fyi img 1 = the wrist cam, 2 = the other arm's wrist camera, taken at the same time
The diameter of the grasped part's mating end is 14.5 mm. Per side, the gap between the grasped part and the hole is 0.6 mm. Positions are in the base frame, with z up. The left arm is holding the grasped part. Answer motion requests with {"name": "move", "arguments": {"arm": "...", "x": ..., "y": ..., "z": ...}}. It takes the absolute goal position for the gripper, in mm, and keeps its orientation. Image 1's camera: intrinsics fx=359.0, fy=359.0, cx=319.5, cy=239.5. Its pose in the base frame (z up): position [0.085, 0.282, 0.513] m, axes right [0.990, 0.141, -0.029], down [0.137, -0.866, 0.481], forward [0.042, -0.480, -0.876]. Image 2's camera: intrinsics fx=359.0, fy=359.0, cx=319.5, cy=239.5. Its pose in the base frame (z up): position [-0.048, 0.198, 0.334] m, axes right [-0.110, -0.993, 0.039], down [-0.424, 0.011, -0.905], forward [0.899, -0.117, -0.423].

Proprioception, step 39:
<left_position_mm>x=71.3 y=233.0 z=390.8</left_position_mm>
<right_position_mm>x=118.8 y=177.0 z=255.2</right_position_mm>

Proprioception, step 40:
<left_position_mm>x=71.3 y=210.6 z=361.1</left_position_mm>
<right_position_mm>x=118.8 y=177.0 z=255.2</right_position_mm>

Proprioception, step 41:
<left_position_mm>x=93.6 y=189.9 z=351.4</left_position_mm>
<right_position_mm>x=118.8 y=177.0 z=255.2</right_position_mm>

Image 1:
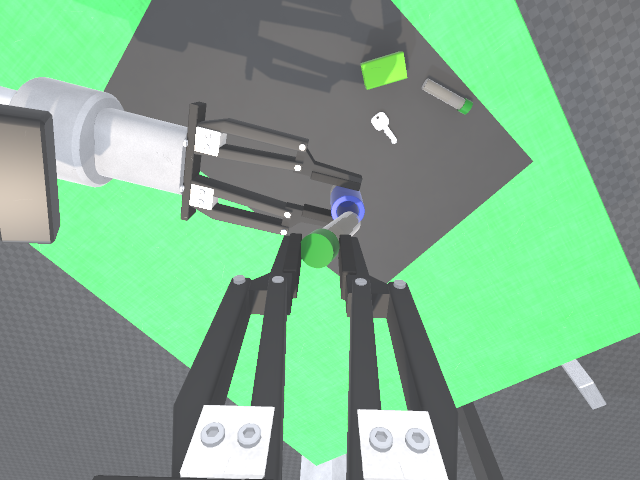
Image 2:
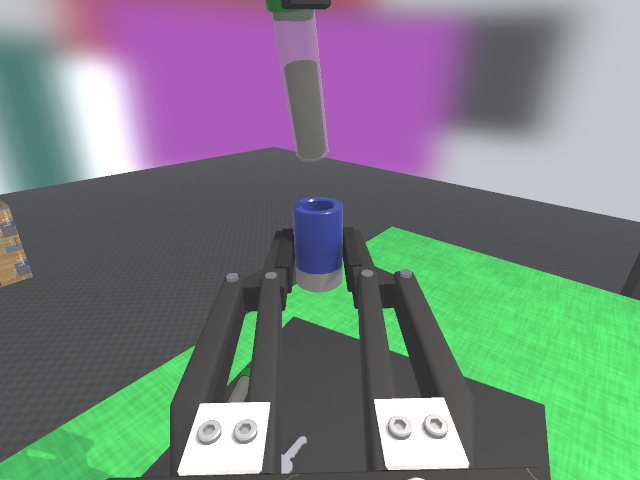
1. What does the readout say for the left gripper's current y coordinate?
189.9 mm
